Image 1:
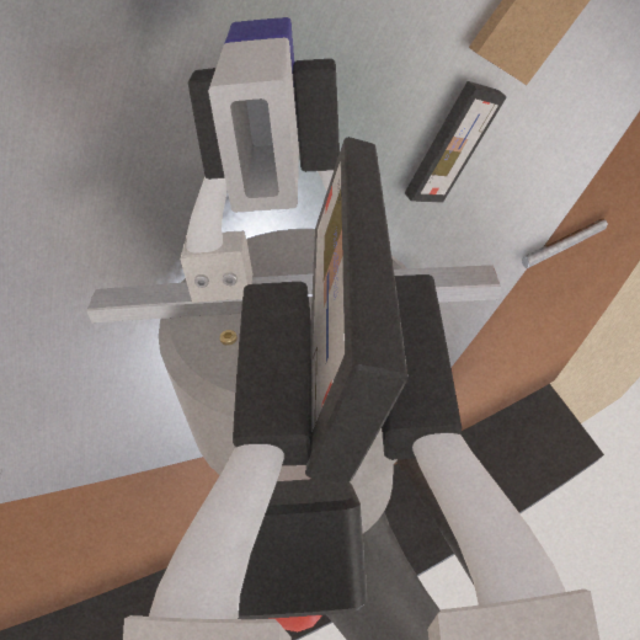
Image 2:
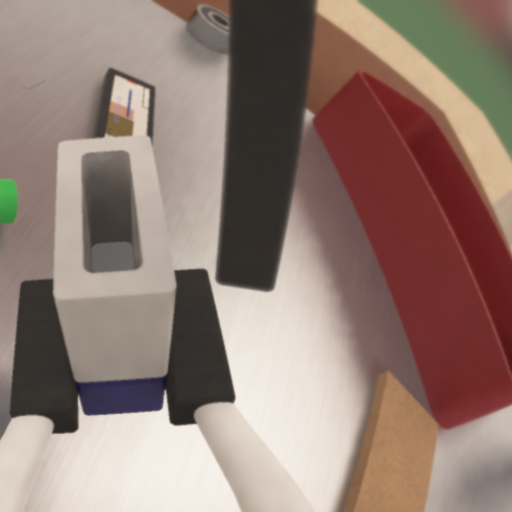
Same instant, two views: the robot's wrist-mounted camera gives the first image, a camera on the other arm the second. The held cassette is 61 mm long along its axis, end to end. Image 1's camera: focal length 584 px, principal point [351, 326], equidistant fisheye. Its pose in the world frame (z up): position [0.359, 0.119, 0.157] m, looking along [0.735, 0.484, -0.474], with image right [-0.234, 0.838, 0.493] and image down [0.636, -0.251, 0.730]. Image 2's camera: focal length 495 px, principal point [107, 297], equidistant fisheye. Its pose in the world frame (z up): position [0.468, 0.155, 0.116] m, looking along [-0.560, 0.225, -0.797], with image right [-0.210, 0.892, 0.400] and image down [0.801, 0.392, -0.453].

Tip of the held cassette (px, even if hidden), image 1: [344, 188]
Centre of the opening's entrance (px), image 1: [255, 151]
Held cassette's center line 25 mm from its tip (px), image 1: [346, 260]
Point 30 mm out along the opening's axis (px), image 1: [242, 254]
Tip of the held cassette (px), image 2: [251, 226]
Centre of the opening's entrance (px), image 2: [108, 203]
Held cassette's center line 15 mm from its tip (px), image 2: [264, 112]
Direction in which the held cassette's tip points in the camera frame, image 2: [0.09, 0.69, 0.72]
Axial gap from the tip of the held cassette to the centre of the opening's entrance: 2.9 mm
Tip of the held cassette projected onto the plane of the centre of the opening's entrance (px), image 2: [248, 242]
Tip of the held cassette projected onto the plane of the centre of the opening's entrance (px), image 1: [343, 179]
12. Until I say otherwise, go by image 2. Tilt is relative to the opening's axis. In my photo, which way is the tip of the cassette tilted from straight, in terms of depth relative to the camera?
Toward the camera
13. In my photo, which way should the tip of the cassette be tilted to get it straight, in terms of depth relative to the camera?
Away from the camera
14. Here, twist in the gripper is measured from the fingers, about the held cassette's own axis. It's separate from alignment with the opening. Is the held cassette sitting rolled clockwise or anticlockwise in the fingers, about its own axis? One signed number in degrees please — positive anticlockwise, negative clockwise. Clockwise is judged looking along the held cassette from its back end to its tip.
-19
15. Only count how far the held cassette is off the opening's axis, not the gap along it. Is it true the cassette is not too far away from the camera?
Yes
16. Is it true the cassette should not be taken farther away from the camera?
No
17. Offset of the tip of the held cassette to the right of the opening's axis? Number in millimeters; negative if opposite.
18.2
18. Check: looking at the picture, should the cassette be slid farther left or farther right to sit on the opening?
Farther left
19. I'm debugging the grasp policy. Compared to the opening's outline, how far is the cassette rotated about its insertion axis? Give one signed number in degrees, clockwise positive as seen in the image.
19°
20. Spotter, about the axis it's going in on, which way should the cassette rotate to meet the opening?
Counterclockwise
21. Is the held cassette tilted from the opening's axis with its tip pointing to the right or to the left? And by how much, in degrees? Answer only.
3° right
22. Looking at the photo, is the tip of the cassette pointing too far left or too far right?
It's pointing too far right.
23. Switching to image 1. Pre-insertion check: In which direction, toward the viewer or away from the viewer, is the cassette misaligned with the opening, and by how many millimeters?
Away from the viewer, 6.6 mm
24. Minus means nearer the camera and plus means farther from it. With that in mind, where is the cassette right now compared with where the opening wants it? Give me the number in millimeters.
+6.6 mm
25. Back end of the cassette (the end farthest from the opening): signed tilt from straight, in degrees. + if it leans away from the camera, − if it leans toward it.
-8°
